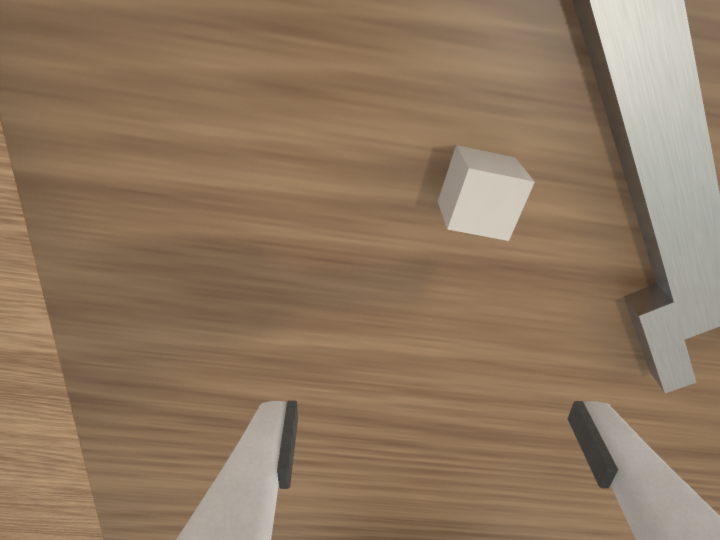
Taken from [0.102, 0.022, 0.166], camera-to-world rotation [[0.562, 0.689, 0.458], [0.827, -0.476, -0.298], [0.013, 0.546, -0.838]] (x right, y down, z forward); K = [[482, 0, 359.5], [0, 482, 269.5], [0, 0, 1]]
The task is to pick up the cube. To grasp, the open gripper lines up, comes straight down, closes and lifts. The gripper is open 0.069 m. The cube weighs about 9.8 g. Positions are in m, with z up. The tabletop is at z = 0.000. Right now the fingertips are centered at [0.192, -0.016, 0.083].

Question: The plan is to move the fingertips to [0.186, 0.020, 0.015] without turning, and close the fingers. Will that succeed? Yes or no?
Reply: Yes

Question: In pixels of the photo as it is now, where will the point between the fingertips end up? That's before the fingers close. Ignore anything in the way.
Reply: [488, 201]
